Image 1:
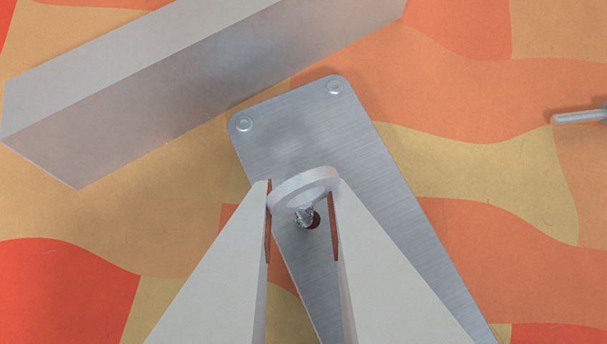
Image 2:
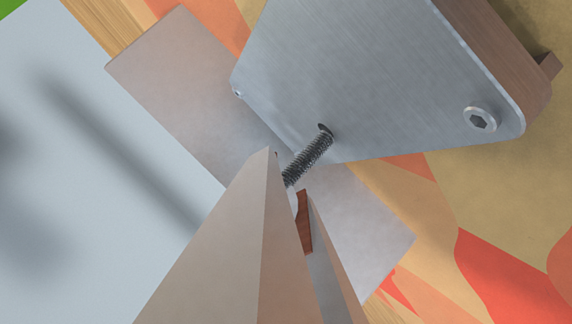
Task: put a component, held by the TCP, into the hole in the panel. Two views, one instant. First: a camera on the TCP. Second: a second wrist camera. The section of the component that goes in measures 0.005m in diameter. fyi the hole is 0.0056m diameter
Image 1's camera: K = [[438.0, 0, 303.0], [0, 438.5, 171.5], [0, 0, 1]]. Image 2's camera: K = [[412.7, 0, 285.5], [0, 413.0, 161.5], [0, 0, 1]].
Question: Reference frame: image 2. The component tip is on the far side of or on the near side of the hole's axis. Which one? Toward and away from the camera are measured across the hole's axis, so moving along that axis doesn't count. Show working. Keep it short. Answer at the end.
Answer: Image 2: tip at x=328, y=136, hole at x=325, y=130
Image 1: tip at x=304, y=219, hole at x=310, y=219
Let g be the gap along the axis, d the offset away from image 2's camera, and s the offset to the right in image 2
s ≈ 1.4 mm
In image 2 it looks 0.5 mm out along the axis: 0.94 g + 0.33 d = 0.5
In image 1 it looks 0.0 mm out along the axis: 0.25 g + 0.77 d - 0.59 s = 0.0
Solving: g = 0.2 mm, d = 1.0 mm
Final answer: far side
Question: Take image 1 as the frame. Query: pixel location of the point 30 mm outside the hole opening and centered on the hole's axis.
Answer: x=312, y=185
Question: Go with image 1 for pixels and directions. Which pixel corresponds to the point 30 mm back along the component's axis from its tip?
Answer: x=303, y=184
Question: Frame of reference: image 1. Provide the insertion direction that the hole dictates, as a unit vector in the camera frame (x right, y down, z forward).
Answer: [0.00, 0.35, 0.94]
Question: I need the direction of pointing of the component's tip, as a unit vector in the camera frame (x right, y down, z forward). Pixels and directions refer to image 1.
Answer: [0.01, 0.35, 0.94]
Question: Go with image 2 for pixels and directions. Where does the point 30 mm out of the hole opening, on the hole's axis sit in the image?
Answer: x=245, y=214
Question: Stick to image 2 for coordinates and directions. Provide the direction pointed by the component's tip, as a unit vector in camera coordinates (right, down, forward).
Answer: [0.68, -0.70, 0.21]
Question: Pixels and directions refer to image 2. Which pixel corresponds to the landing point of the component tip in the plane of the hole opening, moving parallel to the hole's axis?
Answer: x=328, y=135
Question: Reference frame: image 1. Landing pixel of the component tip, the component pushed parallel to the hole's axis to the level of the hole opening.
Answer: x=304, y=219
